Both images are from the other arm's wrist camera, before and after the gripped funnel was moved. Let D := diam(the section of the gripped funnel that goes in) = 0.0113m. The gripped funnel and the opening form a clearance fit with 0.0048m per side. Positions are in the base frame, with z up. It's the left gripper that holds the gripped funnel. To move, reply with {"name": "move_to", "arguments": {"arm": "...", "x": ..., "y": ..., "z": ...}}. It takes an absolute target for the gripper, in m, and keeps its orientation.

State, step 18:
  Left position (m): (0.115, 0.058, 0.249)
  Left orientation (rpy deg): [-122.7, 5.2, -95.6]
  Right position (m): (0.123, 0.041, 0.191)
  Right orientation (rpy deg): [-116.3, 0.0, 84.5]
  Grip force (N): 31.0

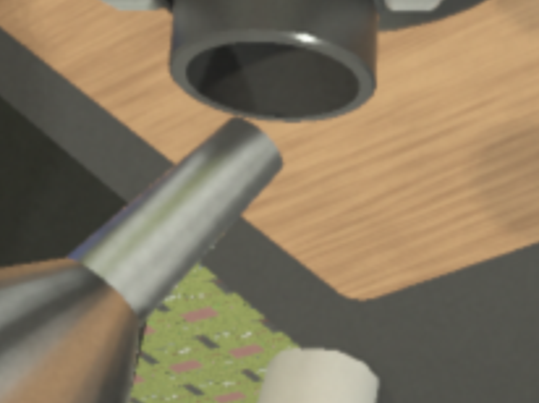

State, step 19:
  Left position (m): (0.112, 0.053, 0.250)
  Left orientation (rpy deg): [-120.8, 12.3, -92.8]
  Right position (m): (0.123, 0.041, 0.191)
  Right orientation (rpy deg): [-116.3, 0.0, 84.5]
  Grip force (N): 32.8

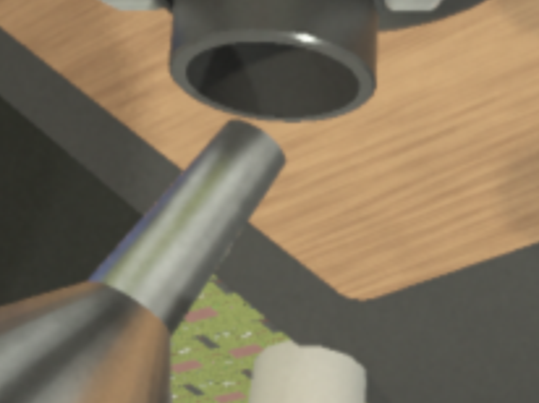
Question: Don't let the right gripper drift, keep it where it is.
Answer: {"name": "move_to", "arguments": {"arm": "right", "x": 0.123, "y": 0.041, "z": 0.191}}
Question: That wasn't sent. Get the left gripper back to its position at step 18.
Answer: {"name": "move_to", "arguments": {"arm": "left", "x": 0.115, "y": 0.058, "z": 0.249}}
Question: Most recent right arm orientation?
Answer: [-116.3, 0.0, 84.5]
